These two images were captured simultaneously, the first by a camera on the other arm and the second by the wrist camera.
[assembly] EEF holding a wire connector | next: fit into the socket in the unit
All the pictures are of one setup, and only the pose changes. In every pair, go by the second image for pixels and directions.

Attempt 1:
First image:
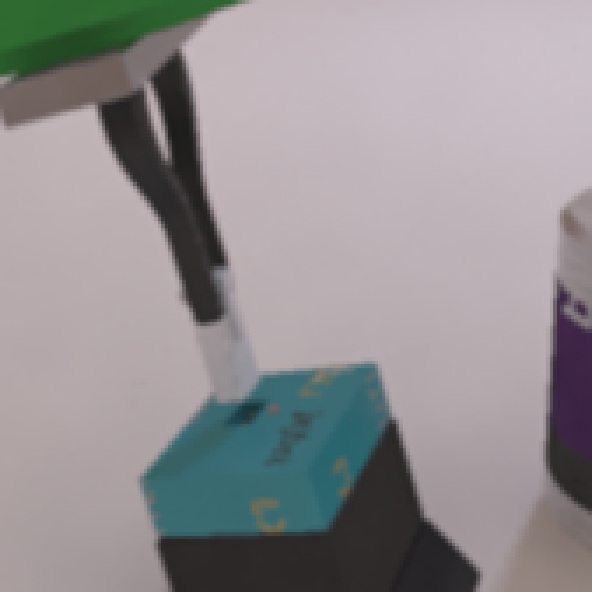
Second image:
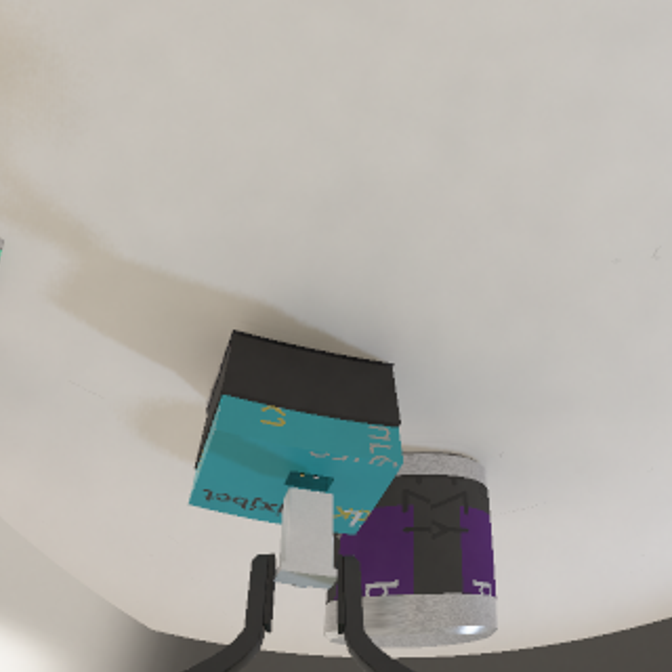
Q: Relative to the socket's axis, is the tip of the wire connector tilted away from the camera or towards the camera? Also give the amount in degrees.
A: Towards, 0.1 deg
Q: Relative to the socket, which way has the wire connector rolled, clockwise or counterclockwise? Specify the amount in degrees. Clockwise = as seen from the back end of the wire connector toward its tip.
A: 0.0 deg
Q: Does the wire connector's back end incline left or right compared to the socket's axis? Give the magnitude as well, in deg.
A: 0.0 deg
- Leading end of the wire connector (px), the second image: [308, 496]
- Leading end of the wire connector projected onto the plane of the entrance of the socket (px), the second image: [308, 481]

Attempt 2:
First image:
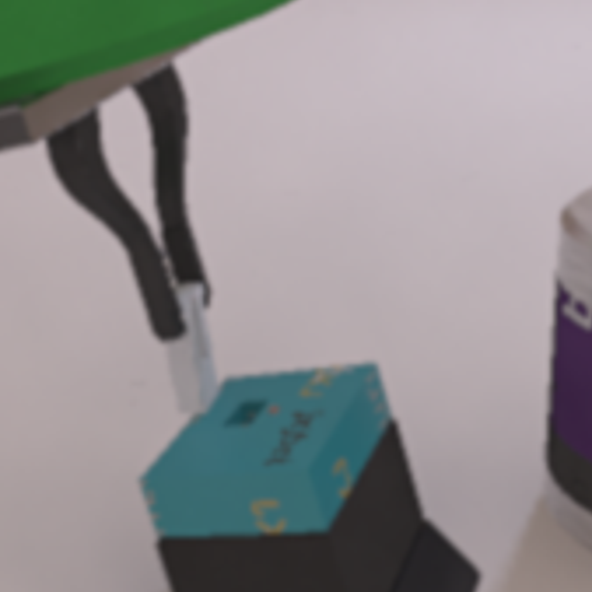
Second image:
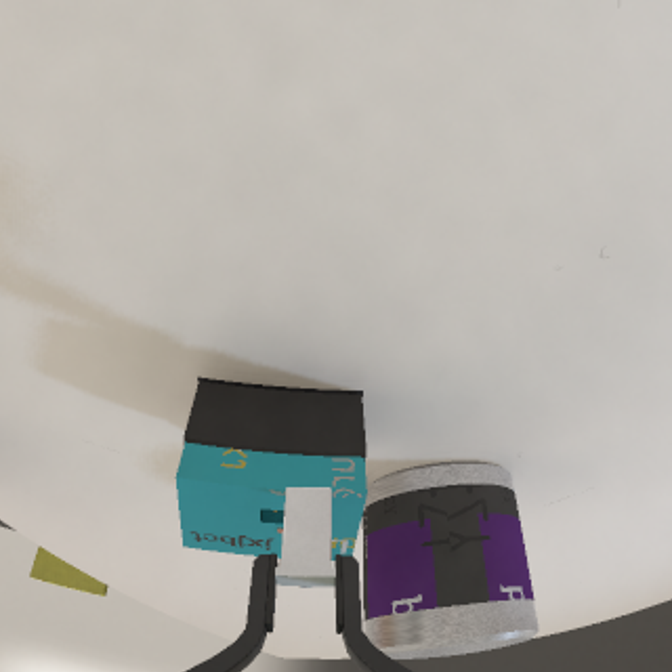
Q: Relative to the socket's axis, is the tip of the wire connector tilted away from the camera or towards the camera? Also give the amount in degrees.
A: Towards, 7.0 deg
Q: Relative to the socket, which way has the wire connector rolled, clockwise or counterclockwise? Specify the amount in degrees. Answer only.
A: Counterclockwise, 4.4 deg
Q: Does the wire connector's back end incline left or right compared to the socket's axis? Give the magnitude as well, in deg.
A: Left, 0.5 deg
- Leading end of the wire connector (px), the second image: [309, 492]
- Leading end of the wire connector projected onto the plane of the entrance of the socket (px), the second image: [309, 490]

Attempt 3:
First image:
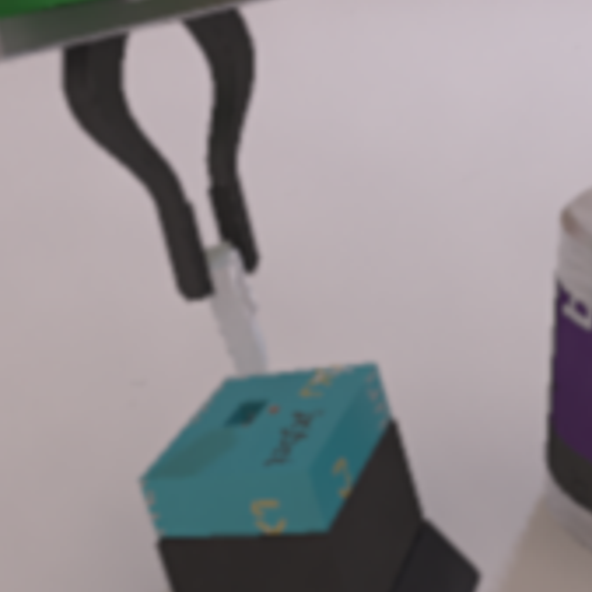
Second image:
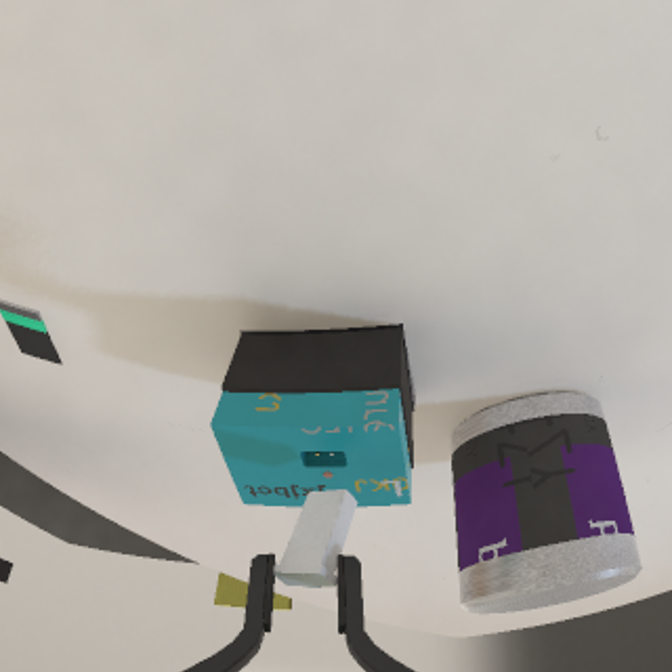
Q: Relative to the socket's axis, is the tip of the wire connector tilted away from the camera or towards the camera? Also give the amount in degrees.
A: Towards, 2.5 deg
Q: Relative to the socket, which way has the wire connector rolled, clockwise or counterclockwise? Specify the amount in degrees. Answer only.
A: Counterclockwise, 20.1 deg
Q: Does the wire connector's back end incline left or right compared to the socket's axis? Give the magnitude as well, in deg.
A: Left, 8.5 deg
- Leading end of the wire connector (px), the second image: [333, 496]
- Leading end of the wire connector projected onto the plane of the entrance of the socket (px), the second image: [337, 467]

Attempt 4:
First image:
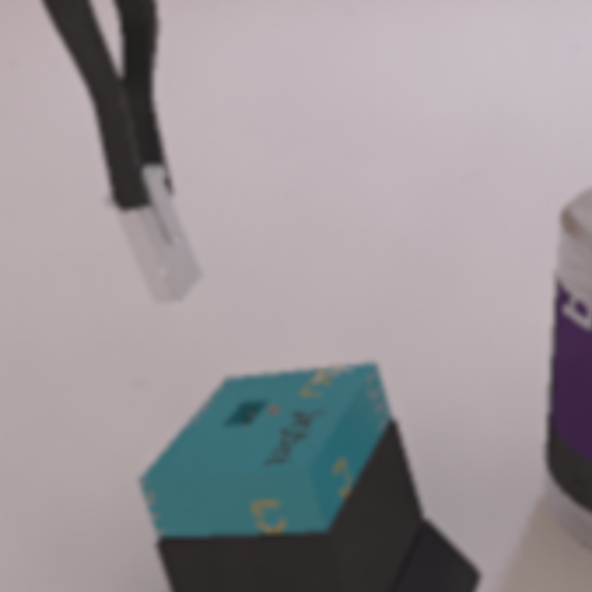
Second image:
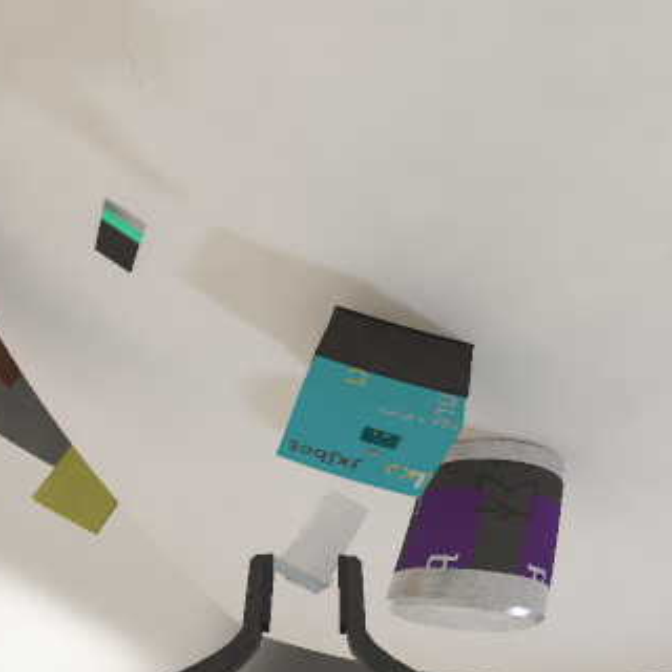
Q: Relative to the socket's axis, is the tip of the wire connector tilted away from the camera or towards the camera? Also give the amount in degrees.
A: Away, 0.9 deg
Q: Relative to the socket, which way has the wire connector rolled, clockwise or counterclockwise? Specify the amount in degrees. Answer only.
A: Clockwise, 11.6 deg
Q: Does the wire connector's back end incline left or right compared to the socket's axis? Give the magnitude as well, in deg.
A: Left, 9.6 deg
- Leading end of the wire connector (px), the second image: [346, 504]
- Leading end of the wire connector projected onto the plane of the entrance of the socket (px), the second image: [372, 425]

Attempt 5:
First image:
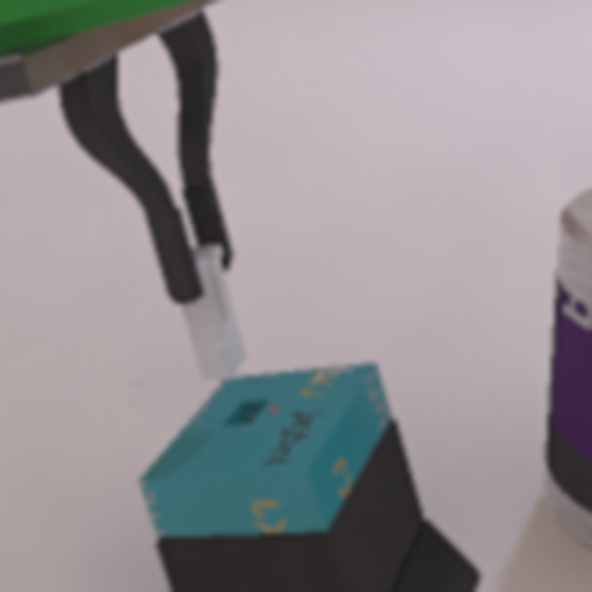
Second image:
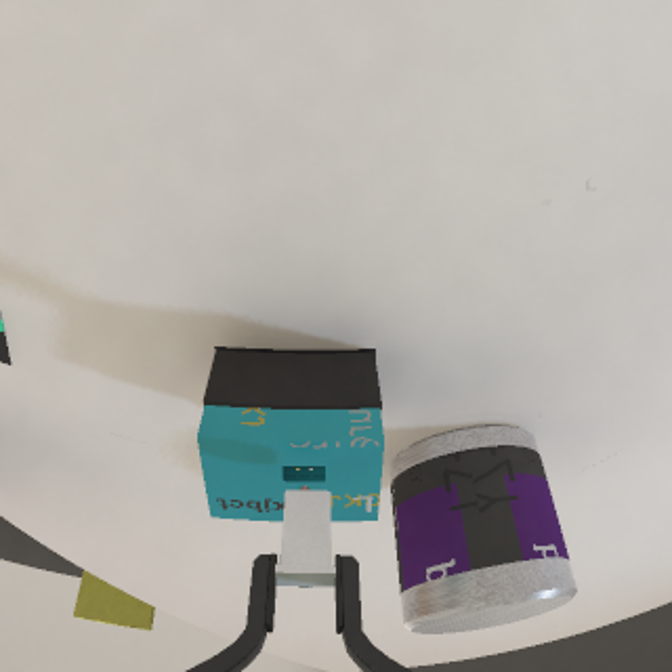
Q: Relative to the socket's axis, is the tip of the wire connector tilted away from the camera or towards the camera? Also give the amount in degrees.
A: Towards, 2.1 deg
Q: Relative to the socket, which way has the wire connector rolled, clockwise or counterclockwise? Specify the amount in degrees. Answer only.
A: 0.0 deg
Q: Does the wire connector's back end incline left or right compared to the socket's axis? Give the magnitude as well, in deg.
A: Left, 0.5 deg
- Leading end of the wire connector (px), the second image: [307, 496]
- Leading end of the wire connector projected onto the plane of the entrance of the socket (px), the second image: [308, 469]

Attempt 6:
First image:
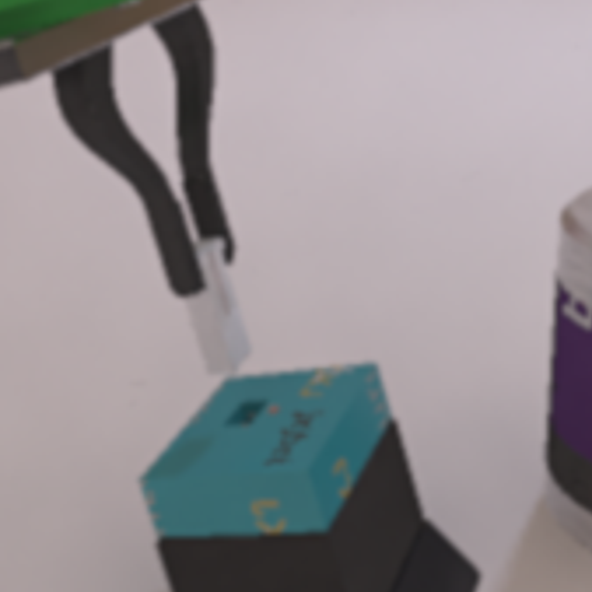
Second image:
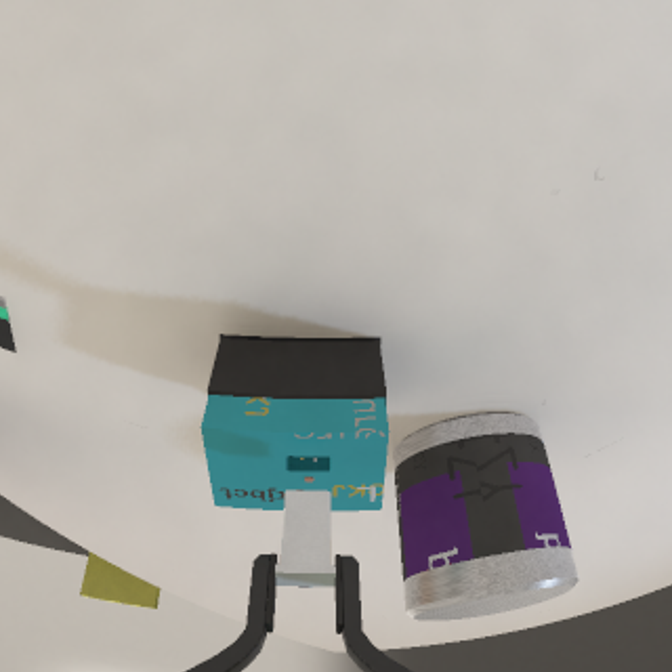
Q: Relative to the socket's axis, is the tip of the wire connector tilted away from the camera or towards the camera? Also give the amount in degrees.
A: 0.0 deg
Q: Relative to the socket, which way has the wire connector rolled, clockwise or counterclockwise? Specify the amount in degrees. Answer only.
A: 0.0 deg
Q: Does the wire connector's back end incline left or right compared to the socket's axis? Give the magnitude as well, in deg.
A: 0.0 deg
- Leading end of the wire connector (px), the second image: [307, 496]
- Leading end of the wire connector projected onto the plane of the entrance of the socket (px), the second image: [308, 464]
